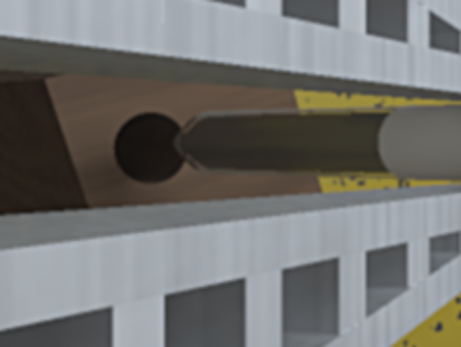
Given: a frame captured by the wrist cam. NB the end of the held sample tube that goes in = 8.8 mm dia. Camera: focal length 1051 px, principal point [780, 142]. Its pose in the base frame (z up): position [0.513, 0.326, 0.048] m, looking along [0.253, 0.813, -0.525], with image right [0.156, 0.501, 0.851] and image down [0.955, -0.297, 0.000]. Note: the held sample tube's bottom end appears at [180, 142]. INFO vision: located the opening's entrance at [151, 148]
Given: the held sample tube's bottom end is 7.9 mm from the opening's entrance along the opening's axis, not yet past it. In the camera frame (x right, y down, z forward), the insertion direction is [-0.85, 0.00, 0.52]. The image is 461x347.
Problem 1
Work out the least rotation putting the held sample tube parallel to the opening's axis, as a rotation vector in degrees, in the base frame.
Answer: [0, 0, 0]

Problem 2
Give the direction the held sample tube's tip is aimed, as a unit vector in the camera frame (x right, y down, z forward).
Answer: [-0.85, 0.00, 0.53]

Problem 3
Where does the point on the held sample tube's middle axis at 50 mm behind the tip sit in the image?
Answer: [410, 142]

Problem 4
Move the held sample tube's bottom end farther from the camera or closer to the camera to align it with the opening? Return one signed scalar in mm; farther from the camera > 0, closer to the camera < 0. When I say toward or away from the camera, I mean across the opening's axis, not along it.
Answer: 0

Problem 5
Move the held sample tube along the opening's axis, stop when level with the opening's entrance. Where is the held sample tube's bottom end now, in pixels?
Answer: [151, 142]

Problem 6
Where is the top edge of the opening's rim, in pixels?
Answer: [152, 112]

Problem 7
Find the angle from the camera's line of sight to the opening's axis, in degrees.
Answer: 27.5°

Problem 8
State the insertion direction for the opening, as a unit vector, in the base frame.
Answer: [0.00, 0.00, -1.00]

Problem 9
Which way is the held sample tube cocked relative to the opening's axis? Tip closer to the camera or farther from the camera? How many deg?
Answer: farther, 0.3°

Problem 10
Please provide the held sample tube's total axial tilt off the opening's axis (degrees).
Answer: 0.3°
